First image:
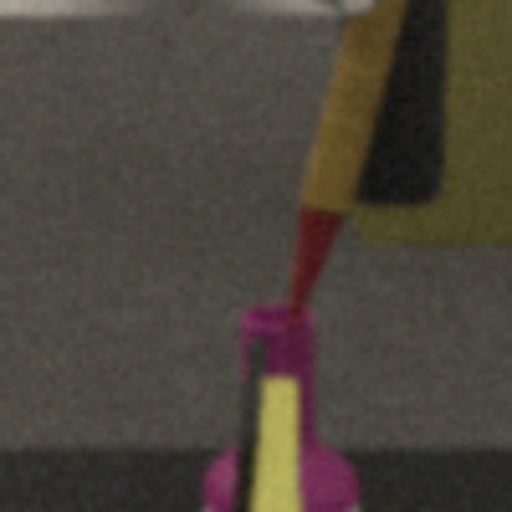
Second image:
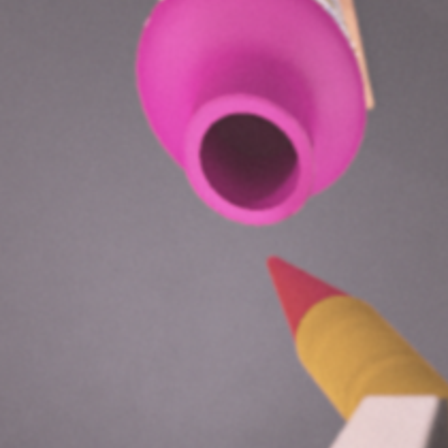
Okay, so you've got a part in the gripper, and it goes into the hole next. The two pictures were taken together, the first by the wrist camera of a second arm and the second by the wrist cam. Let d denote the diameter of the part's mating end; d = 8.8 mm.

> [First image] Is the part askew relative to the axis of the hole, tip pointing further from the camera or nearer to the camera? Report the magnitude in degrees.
3° nearer
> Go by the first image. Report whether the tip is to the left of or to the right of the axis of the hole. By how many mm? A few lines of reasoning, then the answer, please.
Tip at [290, 330], hole at [276, 314]
Gap along the axis ≈ 0.4 mm
Pushed straight in, it lands at [290, 332]
Its miss has a component of 13.4 px to the right
Scale that way ≈ 5.31 px/mm
Offset = 13.4 / 5.31 = 2.5 mm
Answer: 2.5 mm right
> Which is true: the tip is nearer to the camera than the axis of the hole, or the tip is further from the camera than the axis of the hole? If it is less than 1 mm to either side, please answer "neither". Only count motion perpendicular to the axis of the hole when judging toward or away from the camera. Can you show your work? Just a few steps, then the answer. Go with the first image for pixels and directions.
The first image: tip at [290, 330], hole at [276, 314]
The second image: tip at [273, 262], hole at [250, 162]
Let g be the gap along the axis, d the offset away from the first image's camera, and s the offset to the right in the first image
s ≈ 2.5 mm
In the first image it looks -3.0 mm out along the axis: 0.95 g + 0.3 d = -3.0
In the second image it looks 10.6 mm out along the axis: 0.26 g - 0.96 d - 0.09 s = 10.6
Solving: g = 0.4 mm, d = -11.2 mm
Answer: nearer
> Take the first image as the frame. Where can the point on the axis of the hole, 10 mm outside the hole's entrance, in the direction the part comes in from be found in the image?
[275, 264]
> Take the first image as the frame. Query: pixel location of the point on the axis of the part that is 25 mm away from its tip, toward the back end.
[325, 201]
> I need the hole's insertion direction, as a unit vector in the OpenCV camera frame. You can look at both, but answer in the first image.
[0.03, 0.97, 0.23]
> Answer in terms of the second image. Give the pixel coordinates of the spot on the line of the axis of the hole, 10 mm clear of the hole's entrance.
[248, 189]
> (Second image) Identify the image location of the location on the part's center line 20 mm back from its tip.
[327, 324]
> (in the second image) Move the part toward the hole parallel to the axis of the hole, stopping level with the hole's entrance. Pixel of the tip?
[273, 261]
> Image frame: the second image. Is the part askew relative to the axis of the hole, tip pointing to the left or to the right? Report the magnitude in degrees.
16° left
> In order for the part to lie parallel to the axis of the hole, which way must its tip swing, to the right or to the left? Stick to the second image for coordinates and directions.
right
